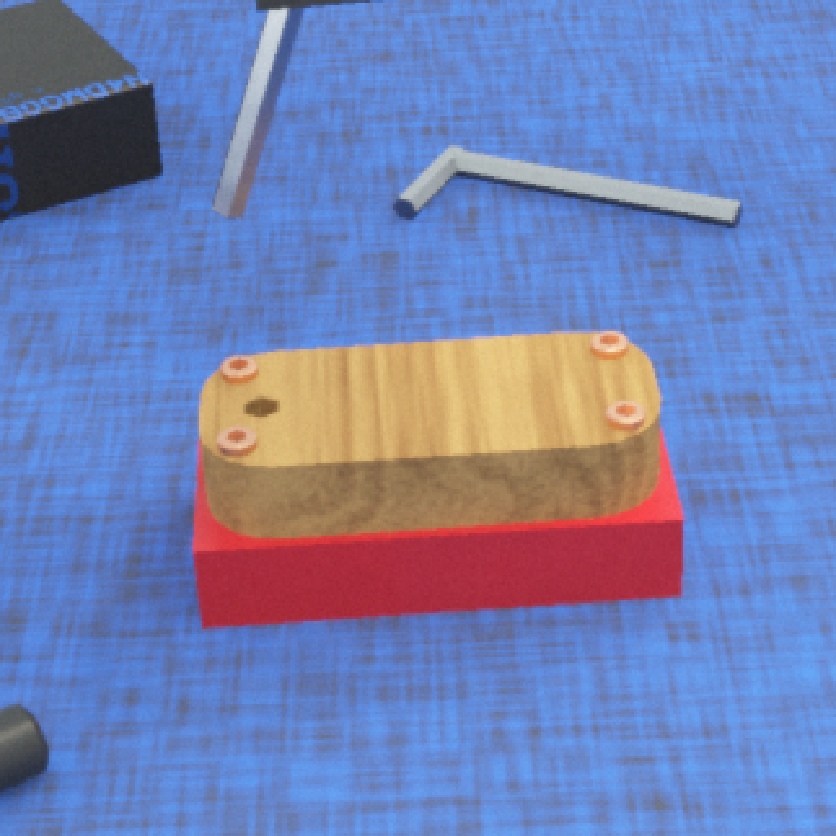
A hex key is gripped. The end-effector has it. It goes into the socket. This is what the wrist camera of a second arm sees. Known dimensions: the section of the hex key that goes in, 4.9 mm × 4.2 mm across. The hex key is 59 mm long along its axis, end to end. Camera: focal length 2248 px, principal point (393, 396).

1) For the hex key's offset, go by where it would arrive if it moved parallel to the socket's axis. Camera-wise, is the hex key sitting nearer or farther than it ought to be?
farther

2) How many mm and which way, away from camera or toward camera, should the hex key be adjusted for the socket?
2.1 mm toward the camera.

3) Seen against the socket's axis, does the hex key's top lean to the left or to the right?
right

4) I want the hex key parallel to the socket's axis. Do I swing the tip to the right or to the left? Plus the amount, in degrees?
19° right

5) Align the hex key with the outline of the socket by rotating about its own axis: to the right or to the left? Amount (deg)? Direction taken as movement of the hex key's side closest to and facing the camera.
Hard to tell from this view: probably between 13° left and 19° right. A closer look or another angle would help.

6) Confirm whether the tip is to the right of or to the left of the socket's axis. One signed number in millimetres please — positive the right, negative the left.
-1.9
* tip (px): (227, 210)
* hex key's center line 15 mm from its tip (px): (255, 113)
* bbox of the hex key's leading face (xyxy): [211, 202, 242, 219]
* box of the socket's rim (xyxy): [244, 396, 277, 416]
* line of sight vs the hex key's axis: 62°
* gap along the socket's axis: 30.3 mm
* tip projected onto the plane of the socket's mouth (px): (246, 399)
